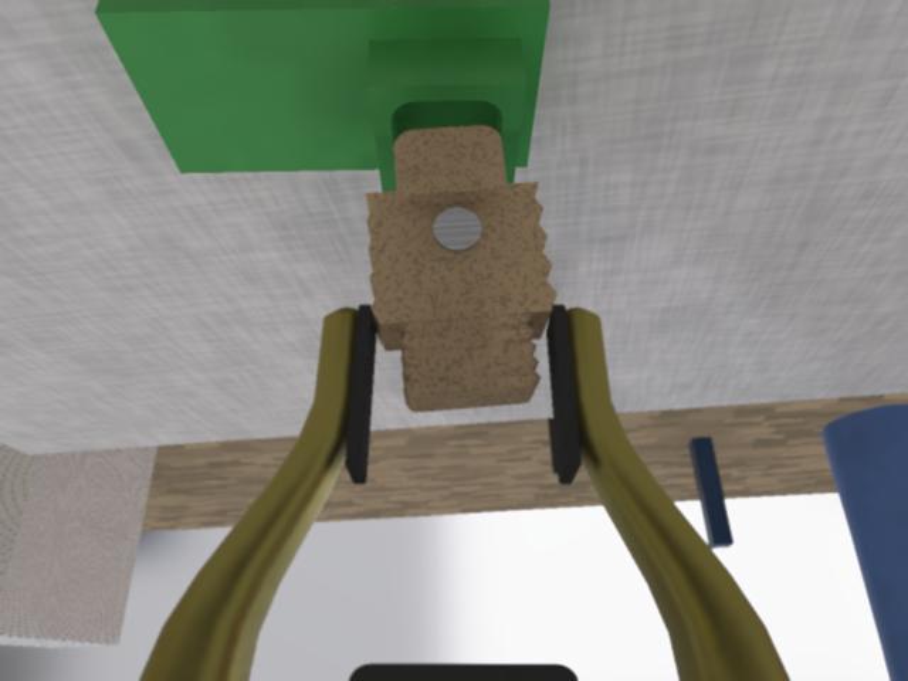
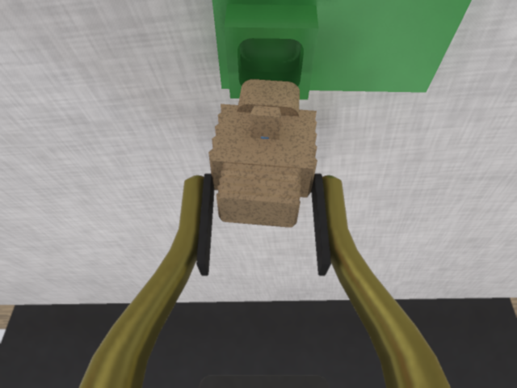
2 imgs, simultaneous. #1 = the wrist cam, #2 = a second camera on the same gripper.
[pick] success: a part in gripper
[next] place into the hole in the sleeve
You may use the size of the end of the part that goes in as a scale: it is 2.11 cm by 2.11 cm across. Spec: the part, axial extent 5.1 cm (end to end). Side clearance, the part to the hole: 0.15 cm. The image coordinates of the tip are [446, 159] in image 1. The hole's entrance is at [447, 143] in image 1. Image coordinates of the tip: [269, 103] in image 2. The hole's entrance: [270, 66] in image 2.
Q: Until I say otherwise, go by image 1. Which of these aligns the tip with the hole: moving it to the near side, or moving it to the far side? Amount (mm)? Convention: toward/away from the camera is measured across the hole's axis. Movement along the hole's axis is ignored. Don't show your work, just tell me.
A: 7.4 mm to the far side
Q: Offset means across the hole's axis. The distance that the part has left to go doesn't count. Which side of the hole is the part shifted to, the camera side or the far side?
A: The camera side, 7.4 mm.
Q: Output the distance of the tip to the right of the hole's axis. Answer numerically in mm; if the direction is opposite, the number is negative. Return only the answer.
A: -0.2
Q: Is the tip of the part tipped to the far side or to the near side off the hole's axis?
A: Near side
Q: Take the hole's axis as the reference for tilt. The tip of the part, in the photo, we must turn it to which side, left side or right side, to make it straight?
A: right
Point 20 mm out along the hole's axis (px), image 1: [449, 214]
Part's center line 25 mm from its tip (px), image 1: [458, 268]
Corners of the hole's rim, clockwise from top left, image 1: [388, 102], [504, 99], [497, 179], [397, 180]
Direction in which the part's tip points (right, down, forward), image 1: [-0.09, -0.93, 0.36]
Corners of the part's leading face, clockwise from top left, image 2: [243, 78], [299, 82], [294, 126], [243, 122]
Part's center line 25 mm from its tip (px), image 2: [264, 150]
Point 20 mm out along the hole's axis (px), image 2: [269, 104]
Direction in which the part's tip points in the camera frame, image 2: [0.09, -0.77, 0.63]
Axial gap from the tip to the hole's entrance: 11.8 mm
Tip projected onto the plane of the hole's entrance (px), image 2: [270, 82]
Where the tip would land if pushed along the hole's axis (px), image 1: [445, 118]
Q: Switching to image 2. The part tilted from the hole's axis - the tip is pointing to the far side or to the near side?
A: Far side
